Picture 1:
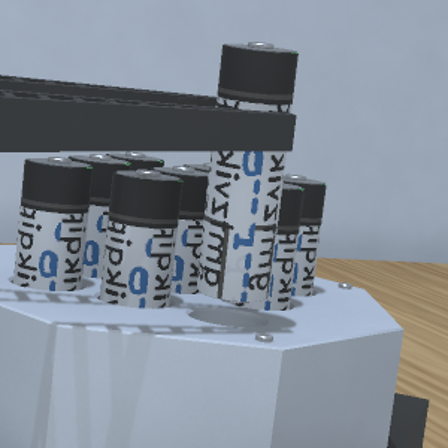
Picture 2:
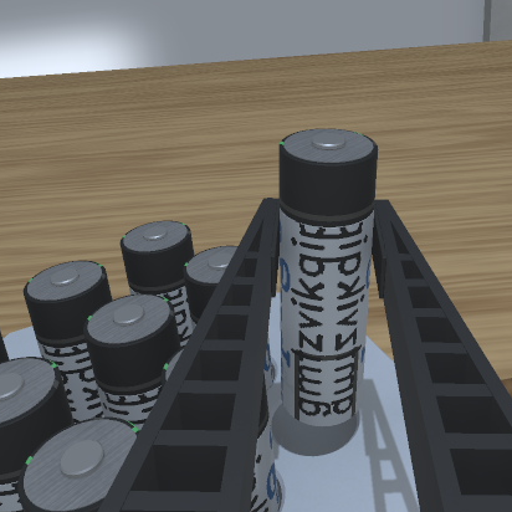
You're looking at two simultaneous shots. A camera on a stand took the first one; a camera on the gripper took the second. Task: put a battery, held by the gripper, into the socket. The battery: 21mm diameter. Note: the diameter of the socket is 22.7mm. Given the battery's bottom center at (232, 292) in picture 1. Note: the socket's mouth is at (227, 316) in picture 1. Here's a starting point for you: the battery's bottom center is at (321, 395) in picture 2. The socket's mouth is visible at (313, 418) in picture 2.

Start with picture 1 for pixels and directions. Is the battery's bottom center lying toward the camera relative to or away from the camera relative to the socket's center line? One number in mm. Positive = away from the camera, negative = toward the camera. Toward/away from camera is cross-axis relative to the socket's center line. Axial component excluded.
-2.4
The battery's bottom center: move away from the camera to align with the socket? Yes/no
Yes
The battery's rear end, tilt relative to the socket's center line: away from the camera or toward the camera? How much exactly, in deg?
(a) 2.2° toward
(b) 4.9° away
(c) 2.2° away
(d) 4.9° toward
d
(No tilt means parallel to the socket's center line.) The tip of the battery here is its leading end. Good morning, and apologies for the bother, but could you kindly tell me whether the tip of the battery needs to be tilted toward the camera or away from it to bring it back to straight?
Toward
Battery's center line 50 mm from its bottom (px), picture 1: (252, 120)
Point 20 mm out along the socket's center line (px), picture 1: (235, 249)
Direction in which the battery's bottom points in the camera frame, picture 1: [-0.10, 0.97, 0.22]
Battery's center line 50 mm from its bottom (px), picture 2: (326, 226)
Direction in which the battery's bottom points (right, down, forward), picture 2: [-0.01, 0.91, 0.41]
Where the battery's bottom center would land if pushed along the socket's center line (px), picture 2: (323, 418)
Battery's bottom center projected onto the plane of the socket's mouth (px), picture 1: (229, 318)
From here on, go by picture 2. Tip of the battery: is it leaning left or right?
Left.
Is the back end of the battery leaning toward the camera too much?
Yes
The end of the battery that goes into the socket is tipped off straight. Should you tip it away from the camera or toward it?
toward
